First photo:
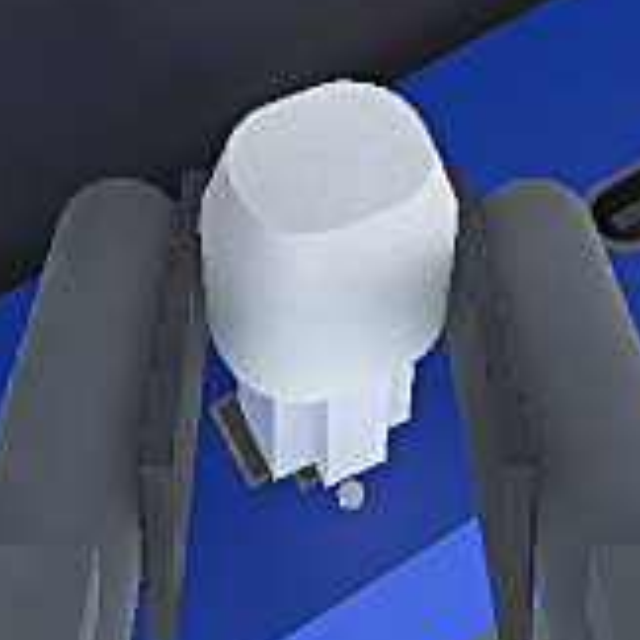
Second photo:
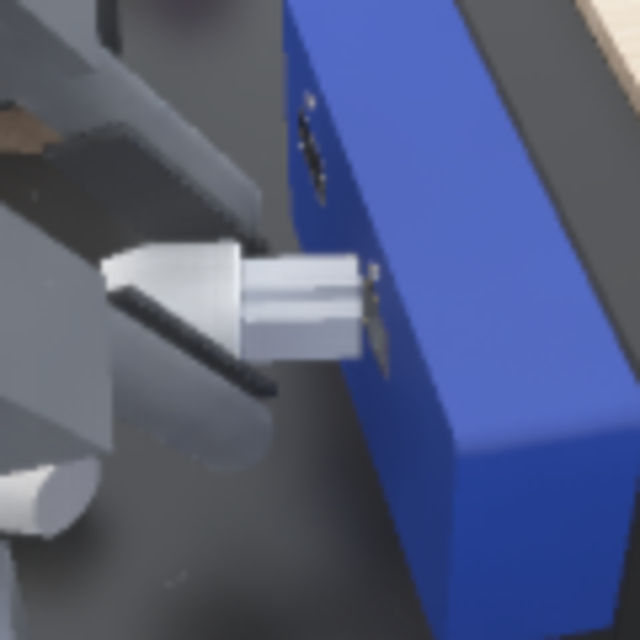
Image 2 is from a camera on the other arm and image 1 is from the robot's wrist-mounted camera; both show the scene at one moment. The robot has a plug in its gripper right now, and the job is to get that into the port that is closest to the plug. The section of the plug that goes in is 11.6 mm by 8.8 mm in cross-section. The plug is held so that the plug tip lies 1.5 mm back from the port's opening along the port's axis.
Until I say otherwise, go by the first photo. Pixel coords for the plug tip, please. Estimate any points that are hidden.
x=324, y=415
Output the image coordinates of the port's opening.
x=299, y=405
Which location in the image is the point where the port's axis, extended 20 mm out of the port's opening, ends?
x=258, y=278
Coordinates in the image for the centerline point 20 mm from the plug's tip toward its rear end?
x=327, y=265
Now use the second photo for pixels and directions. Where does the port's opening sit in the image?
x=373, y=325
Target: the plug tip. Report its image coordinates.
x=360, y=306
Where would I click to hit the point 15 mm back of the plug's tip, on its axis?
x=242, y=310
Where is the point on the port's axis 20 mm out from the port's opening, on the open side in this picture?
x=220, y=349
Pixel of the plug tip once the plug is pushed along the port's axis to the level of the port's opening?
x=371, y=304
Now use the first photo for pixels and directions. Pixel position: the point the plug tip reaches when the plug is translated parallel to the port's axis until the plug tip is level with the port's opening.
x=326, y=423
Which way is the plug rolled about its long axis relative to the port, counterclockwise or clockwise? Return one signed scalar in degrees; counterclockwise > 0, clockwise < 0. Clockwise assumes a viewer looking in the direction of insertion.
-2
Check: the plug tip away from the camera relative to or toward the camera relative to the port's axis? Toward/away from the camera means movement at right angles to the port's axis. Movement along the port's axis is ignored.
Toward
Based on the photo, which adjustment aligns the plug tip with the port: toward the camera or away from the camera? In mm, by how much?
2 mm away
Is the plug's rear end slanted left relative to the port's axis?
No
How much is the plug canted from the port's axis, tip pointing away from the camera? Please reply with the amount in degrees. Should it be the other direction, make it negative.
-2
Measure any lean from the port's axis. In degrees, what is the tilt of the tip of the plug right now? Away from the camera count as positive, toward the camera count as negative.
-2°
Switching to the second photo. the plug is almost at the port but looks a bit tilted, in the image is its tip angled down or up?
its tip is angled down.
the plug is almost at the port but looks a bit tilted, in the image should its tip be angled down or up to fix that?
its tip should be angled up.
